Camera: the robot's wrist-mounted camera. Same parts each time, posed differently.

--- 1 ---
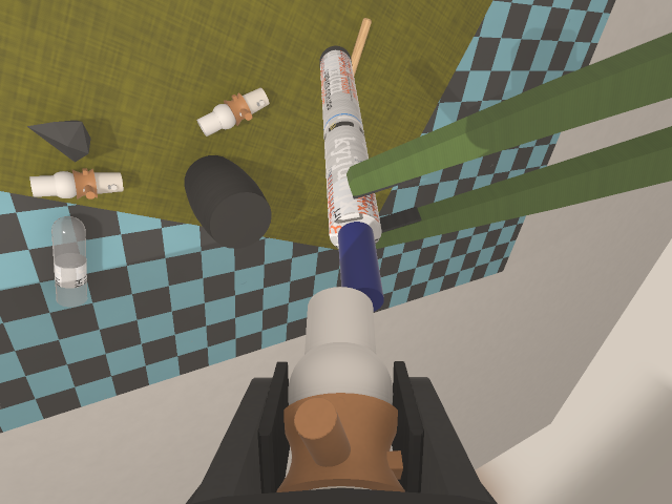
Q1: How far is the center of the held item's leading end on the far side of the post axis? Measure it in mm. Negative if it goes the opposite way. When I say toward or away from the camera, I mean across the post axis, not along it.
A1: 1

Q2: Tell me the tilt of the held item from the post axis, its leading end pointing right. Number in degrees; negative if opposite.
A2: 3

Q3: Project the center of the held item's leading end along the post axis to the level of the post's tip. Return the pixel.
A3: [340, 305]

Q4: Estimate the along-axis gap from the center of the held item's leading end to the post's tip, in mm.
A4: 0

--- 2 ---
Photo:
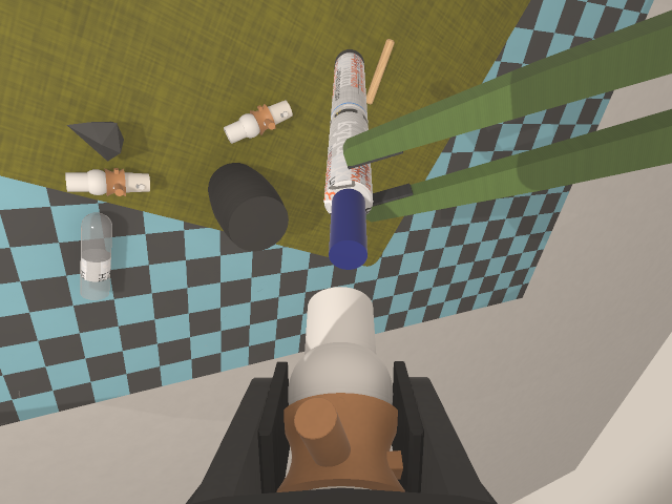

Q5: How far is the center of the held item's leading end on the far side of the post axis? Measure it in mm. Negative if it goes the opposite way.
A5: 4

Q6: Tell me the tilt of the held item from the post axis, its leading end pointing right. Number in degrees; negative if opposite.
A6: -1

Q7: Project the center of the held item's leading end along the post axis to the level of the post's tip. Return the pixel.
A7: [341, 269]

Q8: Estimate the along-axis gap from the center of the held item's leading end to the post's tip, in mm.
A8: 12

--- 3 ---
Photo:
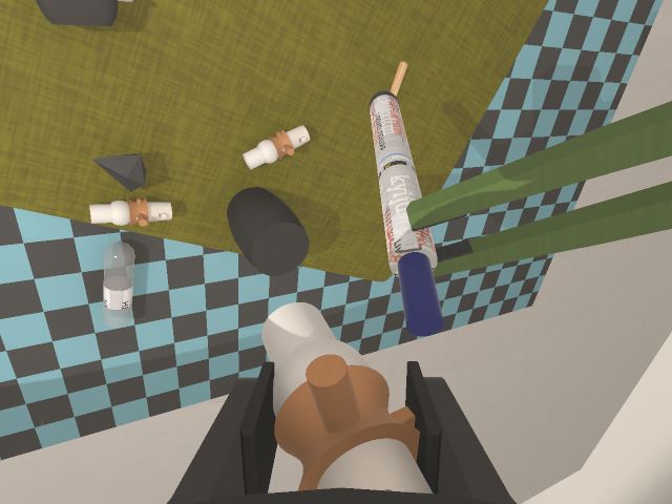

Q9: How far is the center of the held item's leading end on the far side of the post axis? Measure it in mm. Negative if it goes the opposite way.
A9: -6

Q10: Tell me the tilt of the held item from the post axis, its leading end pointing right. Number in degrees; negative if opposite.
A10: -22

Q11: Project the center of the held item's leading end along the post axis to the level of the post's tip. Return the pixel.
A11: [294, 312]

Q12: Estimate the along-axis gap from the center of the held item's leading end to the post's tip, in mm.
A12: 5

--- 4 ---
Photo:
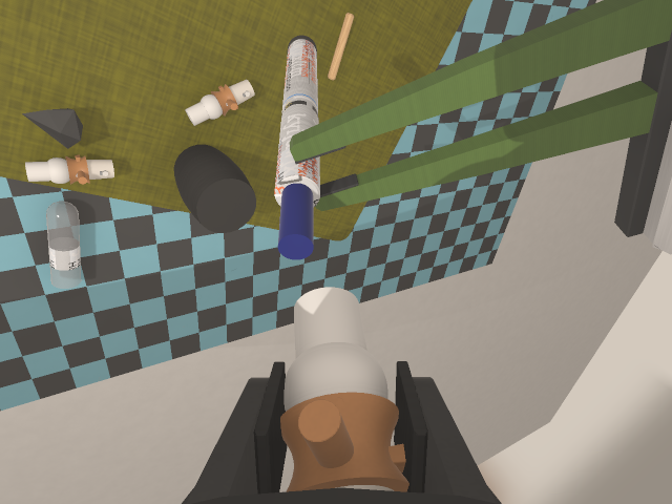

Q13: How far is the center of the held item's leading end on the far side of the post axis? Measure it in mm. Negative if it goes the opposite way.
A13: -2

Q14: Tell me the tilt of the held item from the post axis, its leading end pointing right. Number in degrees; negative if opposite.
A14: -3

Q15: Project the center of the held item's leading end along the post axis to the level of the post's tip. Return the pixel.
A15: [324, 241]

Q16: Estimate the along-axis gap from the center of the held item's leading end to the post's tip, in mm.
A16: 21

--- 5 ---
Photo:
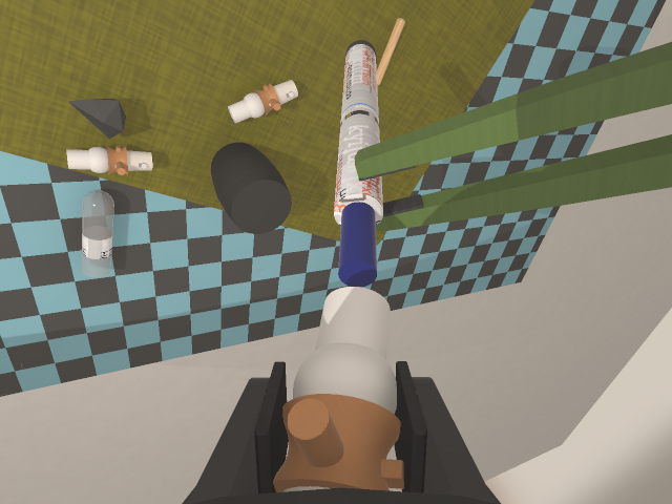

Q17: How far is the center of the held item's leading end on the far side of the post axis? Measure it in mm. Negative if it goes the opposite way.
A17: 0

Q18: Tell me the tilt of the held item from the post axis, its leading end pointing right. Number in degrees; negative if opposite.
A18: 6

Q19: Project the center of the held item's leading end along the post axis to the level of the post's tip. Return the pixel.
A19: [357, 274]

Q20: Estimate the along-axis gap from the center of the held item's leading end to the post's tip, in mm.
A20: 9

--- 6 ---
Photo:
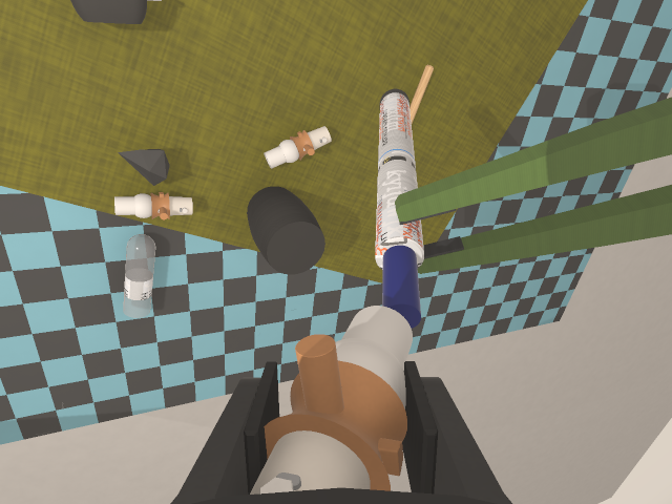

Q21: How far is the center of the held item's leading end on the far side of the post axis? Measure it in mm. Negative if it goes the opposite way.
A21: 0

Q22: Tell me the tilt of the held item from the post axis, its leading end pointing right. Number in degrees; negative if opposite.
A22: 13

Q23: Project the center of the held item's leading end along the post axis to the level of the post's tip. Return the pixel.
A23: [381, 318]

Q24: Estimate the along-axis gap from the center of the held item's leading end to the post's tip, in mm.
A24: 4

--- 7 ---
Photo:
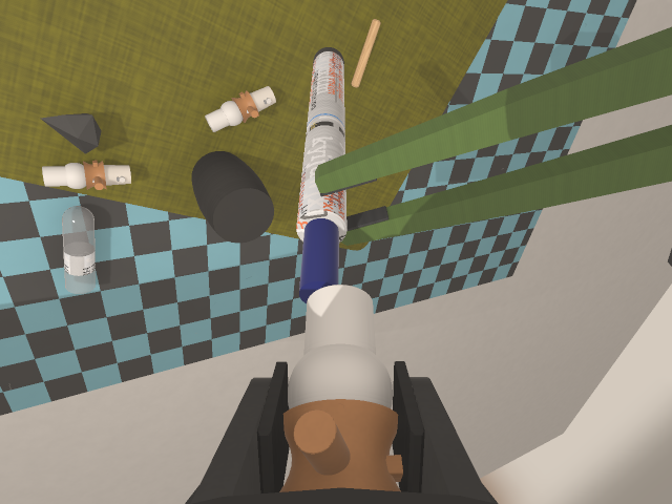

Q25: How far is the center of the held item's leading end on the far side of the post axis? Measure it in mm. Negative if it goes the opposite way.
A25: -3

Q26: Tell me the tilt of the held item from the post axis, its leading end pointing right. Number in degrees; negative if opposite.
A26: 0

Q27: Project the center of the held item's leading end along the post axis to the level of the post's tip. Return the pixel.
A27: [339, 287]

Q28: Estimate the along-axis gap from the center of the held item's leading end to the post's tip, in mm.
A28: 5

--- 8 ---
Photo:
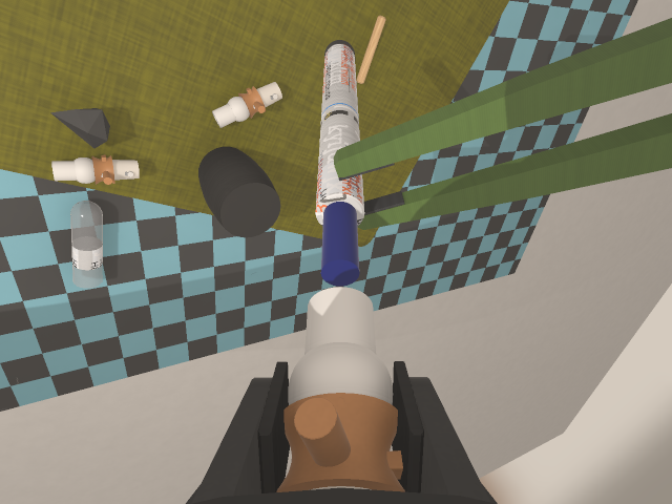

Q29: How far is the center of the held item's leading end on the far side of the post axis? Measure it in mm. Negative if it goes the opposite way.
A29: 0

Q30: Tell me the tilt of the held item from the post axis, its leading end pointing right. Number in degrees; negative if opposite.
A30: 0

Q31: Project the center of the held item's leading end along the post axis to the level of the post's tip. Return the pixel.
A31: [340, 273]

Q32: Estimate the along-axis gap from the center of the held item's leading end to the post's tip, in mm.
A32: 10
